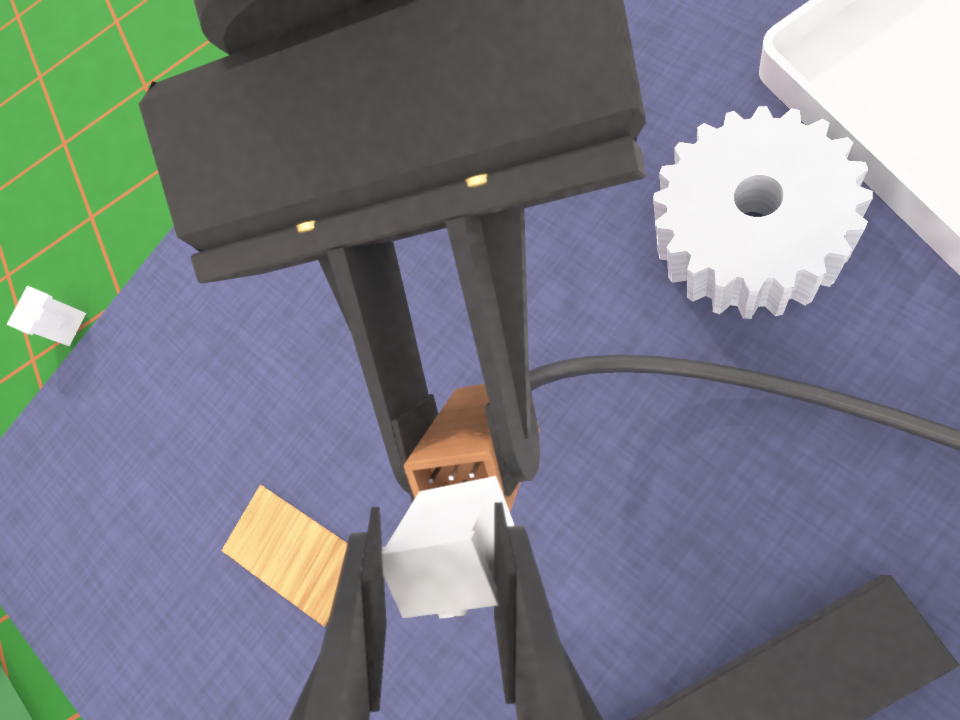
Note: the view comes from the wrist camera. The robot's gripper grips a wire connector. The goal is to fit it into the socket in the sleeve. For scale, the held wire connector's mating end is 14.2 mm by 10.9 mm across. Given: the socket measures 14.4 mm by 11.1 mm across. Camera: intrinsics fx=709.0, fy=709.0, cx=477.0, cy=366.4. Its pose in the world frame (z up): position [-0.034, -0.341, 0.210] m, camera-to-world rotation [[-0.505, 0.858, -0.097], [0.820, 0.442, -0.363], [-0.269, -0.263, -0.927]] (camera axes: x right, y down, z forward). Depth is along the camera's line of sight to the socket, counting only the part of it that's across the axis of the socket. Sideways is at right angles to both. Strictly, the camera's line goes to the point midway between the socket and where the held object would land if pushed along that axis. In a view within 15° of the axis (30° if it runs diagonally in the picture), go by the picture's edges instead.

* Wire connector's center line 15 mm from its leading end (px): (442, 564)
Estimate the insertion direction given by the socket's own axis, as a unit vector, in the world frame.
[-0.52, -0.29, -0.80]
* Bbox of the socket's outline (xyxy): [412, 460, 499, 520]
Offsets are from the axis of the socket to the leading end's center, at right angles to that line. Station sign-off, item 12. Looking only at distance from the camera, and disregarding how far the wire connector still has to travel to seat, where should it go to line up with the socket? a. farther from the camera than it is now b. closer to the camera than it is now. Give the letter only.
a
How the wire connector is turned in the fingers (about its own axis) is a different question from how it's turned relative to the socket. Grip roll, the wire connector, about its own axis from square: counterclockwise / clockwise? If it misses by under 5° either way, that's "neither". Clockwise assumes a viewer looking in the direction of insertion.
Counterclockwise
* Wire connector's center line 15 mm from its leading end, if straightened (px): (443, 565)
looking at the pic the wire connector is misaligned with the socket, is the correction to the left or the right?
to the left
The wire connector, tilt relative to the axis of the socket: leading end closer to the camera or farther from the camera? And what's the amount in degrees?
Farther, 1°
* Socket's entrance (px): (455, 491)
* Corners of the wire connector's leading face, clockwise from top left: (420, 491), (496, 475), (517, 531), (442, 544)
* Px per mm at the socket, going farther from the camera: 4.4
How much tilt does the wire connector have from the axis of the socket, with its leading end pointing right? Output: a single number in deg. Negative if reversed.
1
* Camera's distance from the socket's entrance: 13.5 cm
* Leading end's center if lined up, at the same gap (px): (438, 525)
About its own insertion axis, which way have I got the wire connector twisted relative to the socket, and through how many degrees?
Counterclockwise, through 5 degrees.
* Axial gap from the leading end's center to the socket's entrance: 0.0113 m
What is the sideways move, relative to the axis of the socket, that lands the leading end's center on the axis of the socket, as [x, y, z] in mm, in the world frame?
[5.1, -3.9, -1.9]
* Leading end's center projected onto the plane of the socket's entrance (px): (483, 477)
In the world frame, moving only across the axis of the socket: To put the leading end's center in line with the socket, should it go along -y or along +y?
-y
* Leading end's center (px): (468, 511)
